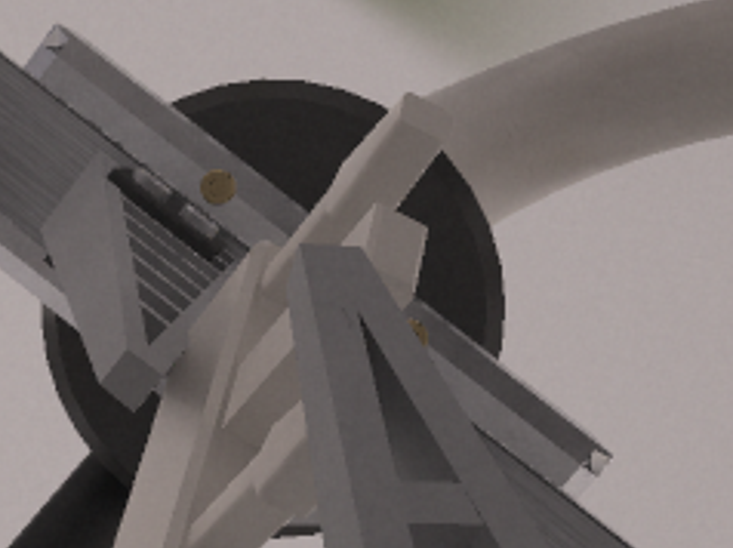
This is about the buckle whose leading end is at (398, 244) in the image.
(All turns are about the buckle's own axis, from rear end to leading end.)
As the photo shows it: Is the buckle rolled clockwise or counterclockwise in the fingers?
counterclockwise

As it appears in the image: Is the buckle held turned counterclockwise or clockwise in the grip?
counterclockwise
